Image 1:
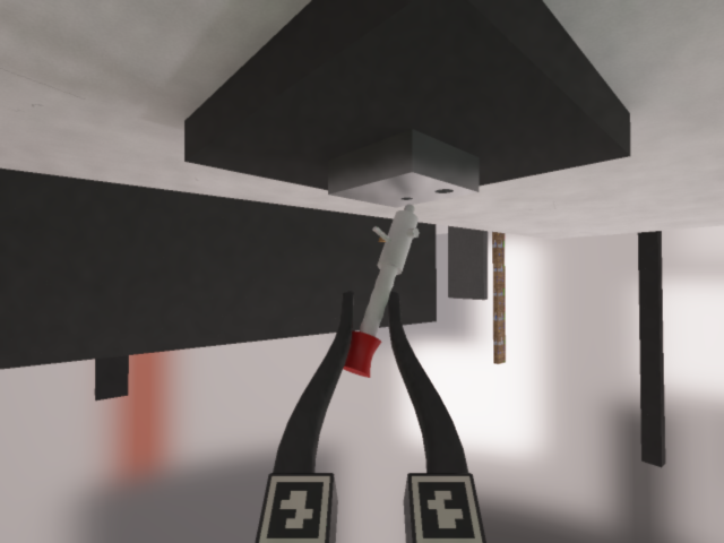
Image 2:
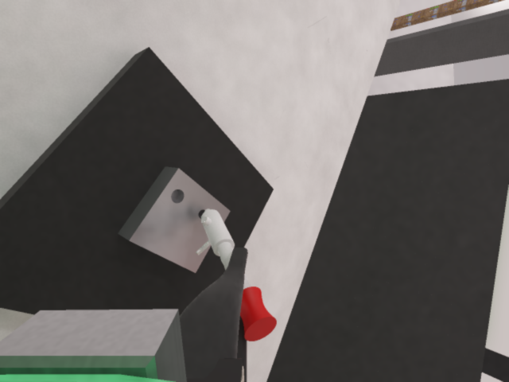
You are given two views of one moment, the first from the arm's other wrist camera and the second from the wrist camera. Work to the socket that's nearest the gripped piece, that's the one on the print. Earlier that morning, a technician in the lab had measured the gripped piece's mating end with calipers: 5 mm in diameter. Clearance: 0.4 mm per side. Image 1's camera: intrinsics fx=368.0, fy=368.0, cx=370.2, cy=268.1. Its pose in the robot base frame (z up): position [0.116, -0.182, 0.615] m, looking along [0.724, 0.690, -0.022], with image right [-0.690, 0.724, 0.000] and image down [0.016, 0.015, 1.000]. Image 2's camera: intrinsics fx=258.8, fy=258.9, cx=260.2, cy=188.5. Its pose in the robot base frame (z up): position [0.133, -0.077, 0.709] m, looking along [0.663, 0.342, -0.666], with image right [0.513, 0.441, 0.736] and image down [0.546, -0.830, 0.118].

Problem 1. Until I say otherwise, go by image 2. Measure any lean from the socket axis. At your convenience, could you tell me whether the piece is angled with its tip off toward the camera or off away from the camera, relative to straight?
Away
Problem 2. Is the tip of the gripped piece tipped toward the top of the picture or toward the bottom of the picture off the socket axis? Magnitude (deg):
Up, 27 degrees
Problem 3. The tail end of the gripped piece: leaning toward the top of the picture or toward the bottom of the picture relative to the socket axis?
Down
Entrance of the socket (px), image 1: (406, 198)
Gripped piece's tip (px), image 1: (410, 206)
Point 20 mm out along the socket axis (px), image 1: (406, 241)
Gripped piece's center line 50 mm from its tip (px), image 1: (378, 302)
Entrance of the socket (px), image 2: (202, 214)
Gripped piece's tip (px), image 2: (207, 211)
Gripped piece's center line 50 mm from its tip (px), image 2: (234, 270)
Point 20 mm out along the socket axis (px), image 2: (223, 220)
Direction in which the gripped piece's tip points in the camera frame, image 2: [-0.41, -0.47, 0.78]
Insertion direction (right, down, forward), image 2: [-0.74, -0.12, 0.67]
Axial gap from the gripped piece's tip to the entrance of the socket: 3.4 mm
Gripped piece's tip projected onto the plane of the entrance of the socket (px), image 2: (204, 210)
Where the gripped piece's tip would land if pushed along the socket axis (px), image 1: (410, 199)
